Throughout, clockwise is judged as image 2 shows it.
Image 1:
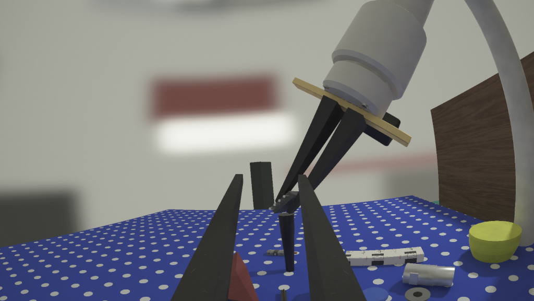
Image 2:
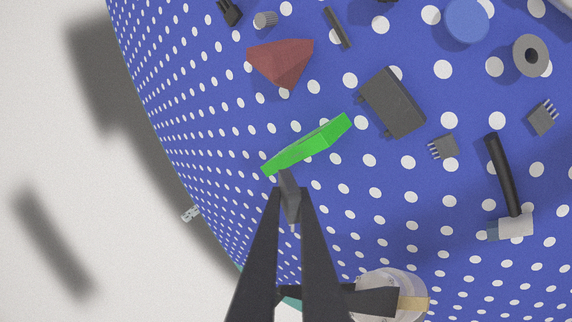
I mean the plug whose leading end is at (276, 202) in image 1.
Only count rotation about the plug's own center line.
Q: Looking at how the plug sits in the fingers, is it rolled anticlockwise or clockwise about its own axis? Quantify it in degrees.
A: anticlockwise, 15 degrees
